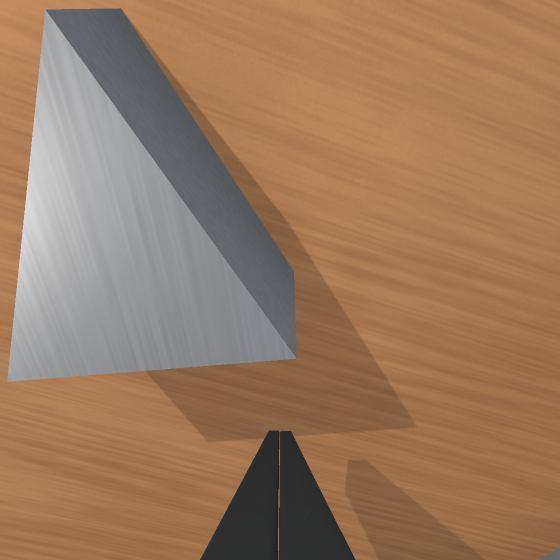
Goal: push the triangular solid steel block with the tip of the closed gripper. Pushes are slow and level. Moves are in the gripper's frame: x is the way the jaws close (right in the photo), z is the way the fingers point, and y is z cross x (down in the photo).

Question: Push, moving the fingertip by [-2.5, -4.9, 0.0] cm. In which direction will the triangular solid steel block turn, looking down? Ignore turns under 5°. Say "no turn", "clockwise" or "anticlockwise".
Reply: no turn
